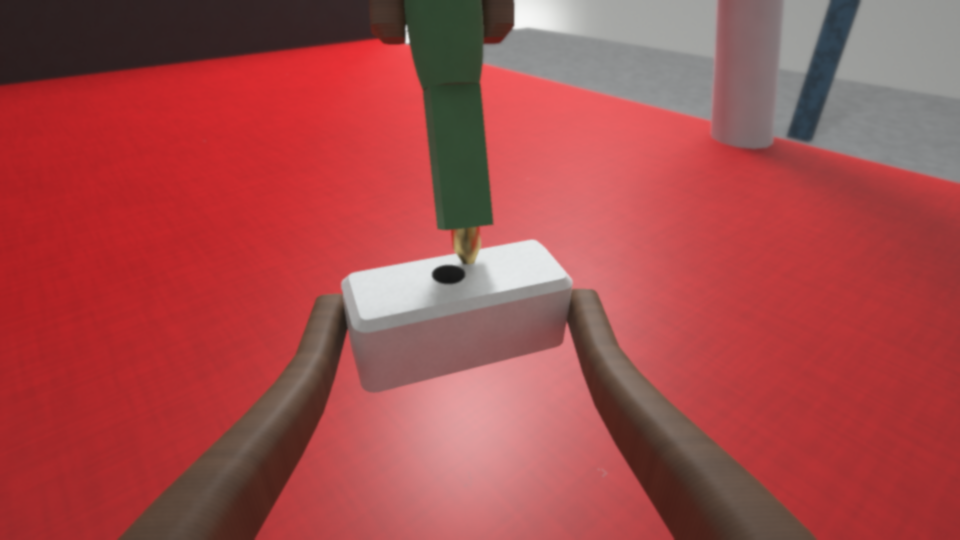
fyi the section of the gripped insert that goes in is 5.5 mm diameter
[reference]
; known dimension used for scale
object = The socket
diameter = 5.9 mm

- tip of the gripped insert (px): (468, 263)
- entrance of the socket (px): (448, 274)
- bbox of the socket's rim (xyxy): [432, 265, 464, 283]
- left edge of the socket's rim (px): (432, 274)
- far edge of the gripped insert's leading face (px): (468, 262)
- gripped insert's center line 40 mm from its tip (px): (446, 41)
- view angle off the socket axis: 54.1 degrees
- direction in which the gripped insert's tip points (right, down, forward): [0.10, 0.98, 0.15]
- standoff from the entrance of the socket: 0.6 mm
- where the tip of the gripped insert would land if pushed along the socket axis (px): (468, 266)
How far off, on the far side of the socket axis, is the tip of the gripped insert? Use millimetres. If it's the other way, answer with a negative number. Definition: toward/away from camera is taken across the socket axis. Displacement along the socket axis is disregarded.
2.6
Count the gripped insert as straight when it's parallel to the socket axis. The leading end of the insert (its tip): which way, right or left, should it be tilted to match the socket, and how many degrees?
Left, 6.1°
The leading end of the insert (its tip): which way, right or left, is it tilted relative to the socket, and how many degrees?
Right, 6.1°
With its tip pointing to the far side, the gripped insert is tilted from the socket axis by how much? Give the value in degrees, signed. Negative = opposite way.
-27.1
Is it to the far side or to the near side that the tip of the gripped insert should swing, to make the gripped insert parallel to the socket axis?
far side
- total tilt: 27.8 degrees
